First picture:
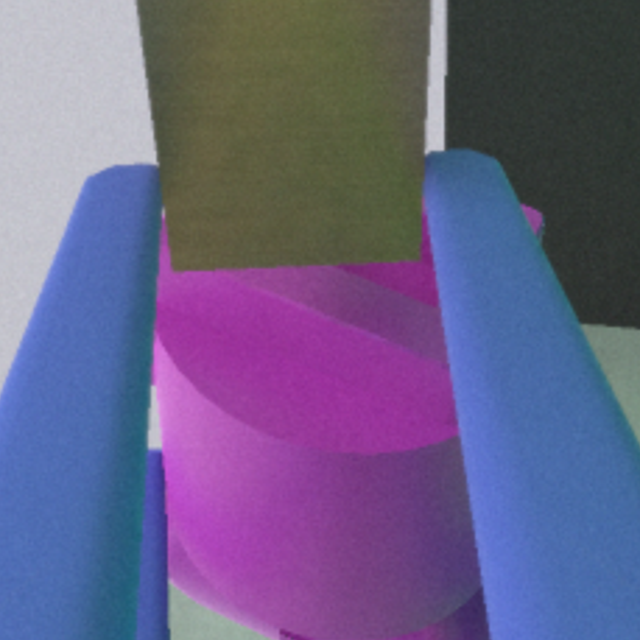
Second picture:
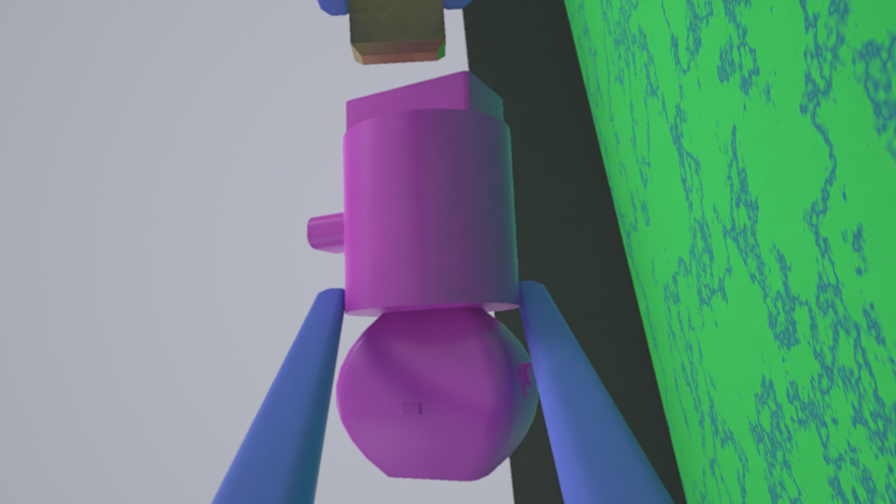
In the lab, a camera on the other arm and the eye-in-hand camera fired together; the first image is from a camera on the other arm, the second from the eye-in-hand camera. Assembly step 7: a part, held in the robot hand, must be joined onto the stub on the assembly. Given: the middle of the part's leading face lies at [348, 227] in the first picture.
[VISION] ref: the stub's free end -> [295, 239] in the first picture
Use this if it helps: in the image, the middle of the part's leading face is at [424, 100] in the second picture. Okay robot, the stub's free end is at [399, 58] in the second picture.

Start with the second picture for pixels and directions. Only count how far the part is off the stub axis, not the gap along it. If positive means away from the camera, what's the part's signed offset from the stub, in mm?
+6 mm

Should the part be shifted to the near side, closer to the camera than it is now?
Yes

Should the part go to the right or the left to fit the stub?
It should go to the left.

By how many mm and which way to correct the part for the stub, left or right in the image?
5 mm left

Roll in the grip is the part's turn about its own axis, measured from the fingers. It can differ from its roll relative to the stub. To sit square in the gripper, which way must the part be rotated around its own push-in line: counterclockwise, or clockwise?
It must be rotated clockwise, by 29 degrees.

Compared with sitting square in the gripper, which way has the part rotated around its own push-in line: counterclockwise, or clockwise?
It has rotated counterclockwise, by 29 degrees.

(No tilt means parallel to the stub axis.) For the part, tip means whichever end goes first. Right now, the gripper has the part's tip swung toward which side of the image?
Right

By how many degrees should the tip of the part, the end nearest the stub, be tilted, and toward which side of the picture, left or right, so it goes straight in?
2° to the left

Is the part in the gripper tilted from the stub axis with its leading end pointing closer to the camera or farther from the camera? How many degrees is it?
0°

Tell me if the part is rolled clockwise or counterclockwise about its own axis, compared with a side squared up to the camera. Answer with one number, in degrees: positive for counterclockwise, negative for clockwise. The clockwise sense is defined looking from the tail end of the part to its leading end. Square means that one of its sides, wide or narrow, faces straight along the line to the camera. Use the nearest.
29

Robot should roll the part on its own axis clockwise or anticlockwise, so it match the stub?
clockwise

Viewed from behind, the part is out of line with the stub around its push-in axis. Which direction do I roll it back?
Clockwise
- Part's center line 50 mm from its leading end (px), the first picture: [337, 493]
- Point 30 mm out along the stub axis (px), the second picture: [407, 189]
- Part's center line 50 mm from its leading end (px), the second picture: [432, 317]
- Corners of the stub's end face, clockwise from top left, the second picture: [361, 56], [437, 51], [437, 61], [363, 65]
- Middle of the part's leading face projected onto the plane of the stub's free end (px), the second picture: [422, 69]
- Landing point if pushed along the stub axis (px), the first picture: [348, 177]
